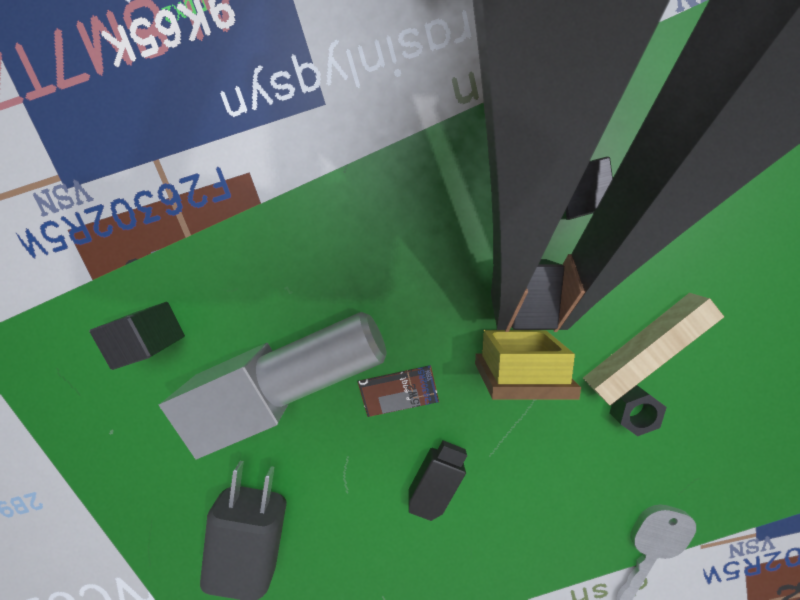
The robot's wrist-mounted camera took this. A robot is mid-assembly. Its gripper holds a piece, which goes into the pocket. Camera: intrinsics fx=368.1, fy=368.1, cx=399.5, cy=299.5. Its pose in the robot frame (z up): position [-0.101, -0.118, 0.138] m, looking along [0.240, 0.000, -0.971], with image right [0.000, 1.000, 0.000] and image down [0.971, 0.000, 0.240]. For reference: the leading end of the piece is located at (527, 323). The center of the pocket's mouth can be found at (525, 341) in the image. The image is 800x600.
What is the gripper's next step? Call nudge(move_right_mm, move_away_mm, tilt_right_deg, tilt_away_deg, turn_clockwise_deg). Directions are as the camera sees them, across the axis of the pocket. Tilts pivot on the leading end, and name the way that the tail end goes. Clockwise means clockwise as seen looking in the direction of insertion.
nudge(-0.4, -0.5, 0, 0, 0)
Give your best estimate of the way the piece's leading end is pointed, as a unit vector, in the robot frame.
[1.00, 0.00, 0.00]
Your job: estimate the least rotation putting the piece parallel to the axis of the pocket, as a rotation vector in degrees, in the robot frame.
[0, 0, 0]
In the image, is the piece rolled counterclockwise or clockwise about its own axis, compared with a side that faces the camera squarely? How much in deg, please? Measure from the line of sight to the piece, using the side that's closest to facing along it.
counterclockwise, 20°
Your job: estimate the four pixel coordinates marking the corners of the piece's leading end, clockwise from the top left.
(502, 317), (540, 317), (556, 329), (513, 329)
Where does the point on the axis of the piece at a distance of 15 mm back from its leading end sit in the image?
(531, 281)
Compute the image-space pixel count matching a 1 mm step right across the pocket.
3.0
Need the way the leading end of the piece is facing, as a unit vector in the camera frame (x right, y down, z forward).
[0.00, 0.97, 0.24]
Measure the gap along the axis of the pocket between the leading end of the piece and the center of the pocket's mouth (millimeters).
6.5 mm
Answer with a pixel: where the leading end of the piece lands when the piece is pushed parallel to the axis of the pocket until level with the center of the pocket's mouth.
(526, 340)
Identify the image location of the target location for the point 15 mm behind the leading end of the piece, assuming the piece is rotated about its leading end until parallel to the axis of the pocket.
(531, 281)
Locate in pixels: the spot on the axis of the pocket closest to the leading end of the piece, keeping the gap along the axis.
(526, 323)
